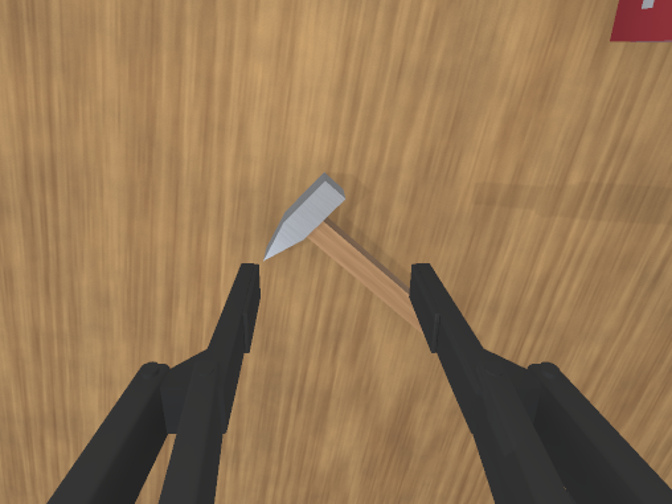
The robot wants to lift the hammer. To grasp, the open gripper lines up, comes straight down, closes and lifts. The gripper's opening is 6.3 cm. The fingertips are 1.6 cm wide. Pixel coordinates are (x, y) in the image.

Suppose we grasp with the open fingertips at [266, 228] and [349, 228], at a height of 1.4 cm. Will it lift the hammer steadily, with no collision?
Yes
